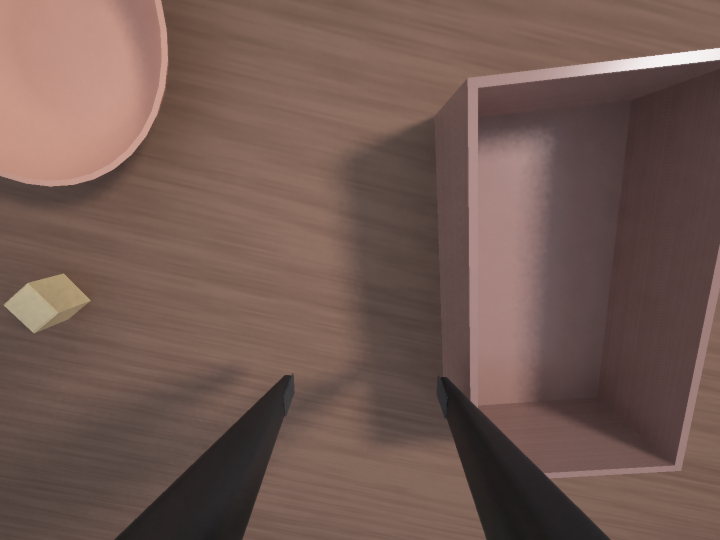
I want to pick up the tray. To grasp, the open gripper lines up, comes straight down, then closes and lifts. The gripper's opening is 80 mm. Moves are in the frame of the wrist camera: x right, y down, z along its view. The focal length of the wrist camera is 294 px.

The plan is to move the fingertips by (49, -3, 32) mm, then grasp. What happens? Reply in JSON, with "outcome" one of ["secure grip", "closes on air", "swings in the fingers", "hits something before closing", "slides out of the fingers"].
{"outcome": "secure grip"}

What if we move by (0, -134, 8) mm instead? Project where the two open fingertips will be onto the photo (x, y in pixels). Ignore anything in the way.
(297, 151) and (433, 151)

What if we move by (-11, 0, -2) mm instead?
(273, 384) and (417, 386)

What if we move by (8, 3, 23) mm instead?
(315, 374) and (440, 375)

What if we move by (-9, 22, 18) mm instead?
(287, 406) and (415, 408)

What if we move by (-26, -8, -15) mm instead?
(236, 377) and (392, 380)

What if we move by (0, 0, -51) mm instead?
(265, 432) and (471, 436)

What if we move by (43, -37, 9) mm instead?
(369, 315) and (505, 316)
